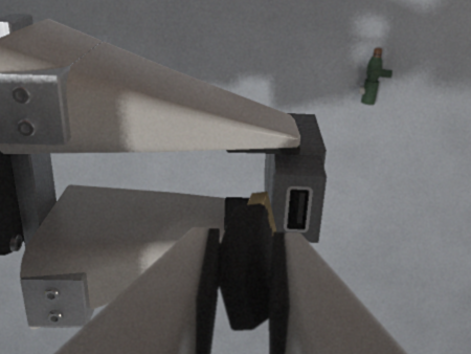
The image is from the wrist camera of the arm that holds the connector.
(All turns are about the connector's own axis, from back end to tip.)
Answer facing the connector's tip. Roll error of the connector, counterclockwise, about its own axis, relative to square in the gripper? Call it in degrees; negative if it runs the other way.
-15.2
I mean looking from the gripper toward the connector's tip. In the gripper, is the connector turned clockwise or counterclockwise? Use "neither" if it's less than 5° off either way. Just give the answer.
Counterclockwise
